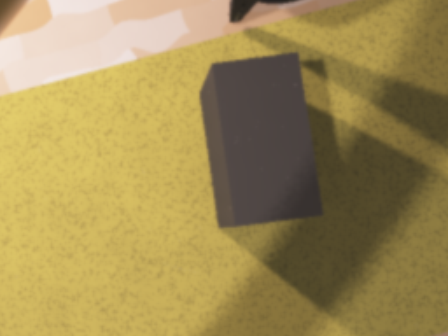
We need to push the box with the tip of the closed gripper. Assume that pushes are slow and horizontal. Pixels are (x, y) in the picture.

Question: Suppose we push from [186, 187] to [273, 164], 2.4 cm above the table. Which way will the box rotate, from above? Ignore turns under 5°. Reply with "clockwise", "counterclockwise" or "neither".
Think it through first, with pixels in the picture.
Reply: In the picture, it goes mostly right.
The center of mass is at [254, 147].
The push's line passes below the center of mass.
Pushing right, below the center of mass, turns it counterclockwise.
Answer: counterclockwise
